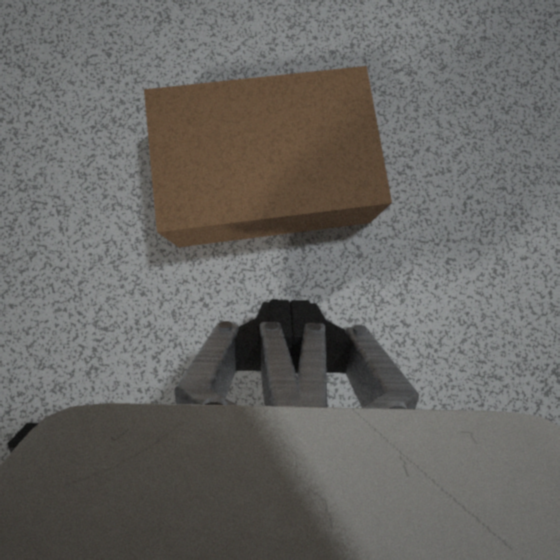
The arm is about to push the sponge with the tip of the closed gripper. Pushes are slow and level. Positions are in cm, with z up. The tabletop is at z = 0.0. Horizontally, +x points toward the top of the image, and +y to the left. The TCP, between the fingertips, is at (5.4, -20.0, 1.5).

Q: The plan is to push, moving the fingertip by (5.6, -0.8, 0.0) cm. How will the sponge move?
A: It slides, and turns counterclockwise by about 15° (seen from above).

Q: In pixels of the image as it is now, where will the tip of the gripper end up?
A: (306, 187)

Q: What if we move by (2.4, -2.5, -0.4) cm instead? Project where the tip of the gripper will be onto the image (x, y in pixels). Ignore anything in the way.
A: (345, 260)

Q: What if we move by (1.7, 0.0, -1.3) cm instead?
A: (287, 278)
